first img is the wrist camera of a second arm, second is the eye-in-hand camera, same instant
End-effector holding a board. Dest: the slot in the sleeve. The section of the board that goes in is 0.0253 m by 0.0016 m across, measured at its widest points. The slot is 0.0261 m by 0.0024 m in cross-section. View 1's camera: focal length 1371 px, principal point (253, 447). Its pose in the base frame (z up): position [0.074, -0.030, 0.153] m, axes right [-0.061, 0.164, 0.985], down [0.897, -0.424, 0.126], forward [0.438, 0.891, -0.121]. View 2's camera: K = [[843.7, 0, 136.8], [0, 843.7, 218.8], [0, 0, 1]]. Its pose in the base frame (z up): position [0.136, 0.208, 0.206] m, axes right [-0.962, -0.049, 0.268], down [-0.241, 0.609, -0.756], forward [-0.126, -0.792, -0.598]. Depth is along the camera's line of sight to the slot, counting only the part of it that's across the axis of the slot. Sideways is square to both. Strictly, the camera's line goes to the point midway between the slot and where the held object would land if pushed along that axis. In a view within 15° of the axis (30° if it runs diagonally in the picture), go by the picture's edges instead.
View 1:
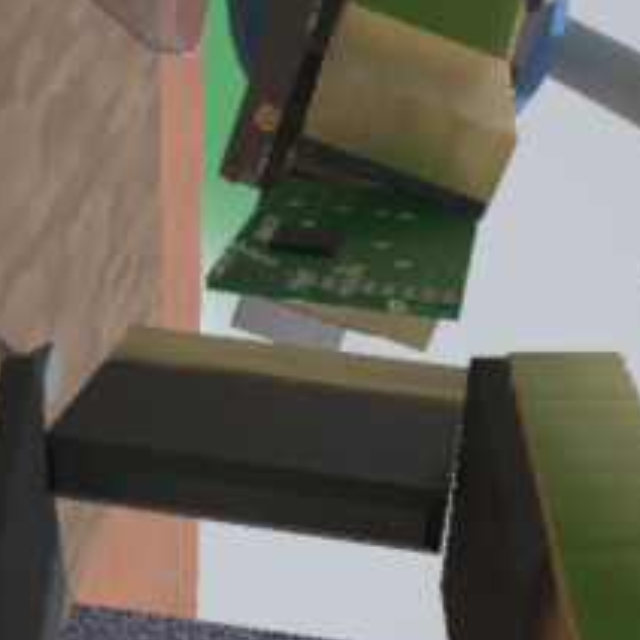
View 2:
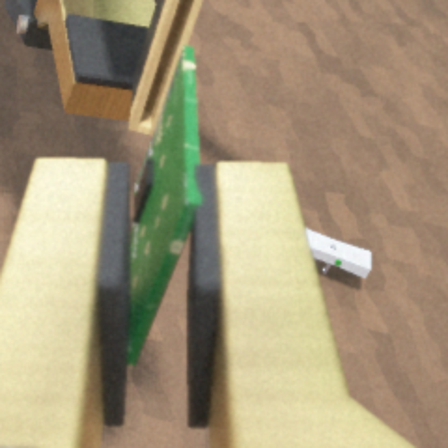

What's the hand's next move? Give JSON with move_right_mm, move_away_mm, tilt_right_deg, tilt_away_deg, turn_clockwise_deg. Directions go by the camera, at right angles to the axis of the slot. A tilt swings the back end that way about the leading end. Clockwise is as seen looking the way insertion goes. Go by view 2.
{"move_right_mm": 0.2, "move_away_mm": 0.0, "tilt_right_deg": 0, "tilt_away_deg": 0, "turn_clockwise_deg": 0}
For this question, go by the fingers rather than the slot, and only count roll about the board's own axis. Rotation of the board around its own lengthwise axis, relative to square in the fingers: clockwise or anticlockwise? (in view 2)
Clockwise
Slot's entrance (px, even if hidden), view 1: (296, 373)
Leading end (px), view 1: (331, 298)
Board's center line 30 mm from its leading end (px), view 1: (369, 215)
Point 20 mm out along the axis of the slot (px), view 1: (331, 297)
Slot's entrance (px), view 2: (165, 62)
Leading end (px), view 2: (162, 120)
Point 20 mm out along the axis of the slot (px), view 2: (164, 119)
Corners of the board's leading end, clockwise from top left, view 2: (183, 44), (194, 47), (144, 188), (135, 185)
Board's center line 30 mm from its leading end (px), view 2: (160, 238)
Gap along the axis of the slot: 2.03 cm
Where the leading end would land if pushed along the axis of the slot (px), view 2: (164, 62)
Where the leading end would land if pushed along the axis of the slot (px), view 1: (295, 375)
